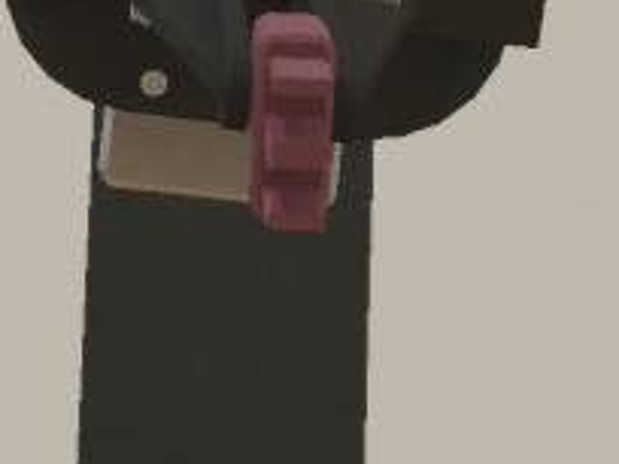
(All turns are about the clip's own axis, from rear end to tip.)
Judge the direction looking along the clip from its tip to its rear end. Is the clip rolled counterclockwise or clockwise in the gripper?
counterclockwise

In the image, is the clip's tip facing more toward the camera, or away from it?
toward
